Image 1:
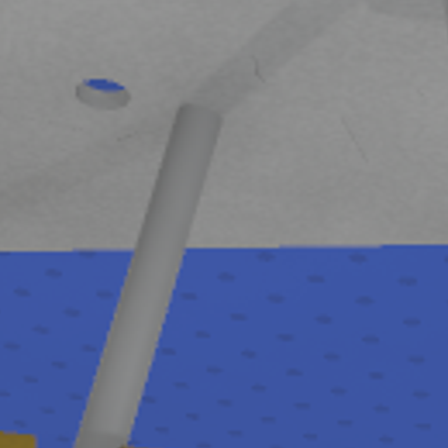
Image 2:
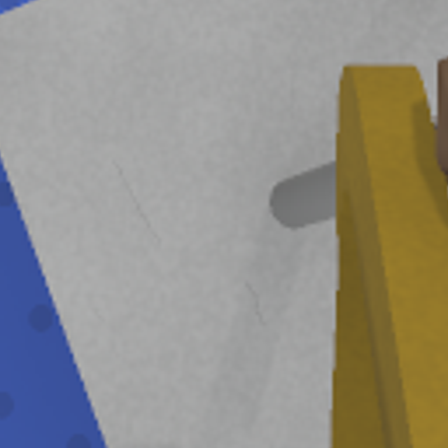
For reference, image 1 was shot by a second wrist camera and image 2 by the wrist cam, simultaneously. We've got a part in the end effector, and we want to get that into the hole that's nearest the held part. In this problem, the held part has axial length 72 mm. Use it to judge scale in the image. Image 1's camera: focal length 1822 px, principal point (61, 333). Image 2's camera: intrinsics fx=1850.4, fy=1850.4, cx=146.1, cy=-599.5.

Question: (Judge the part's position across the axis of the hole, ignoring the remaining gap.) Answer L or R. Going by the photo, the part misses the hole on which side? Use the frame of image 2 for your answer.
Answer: L

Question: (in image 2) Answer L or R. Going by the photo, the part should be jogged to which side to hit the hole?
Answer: R

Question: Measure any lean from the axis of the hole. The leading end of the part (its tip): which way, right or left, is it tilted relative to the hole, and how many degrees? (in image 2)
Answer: Left, 8°

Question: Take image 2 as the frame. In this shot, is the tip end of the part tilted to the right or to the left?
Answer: It's tilted to the left.

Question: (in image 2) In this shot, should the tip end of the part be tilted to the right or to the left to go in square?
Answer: It should be tilted to the right.

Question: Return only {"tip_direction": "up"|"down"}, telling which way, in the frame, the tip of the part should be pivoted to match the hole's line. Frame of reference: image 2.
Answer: {"tip_direction": "up"}

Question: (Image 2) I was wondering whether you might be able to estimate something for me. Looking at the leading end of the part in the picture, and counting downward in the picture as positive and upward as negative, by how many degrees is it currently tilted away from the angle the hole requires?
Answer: +6°
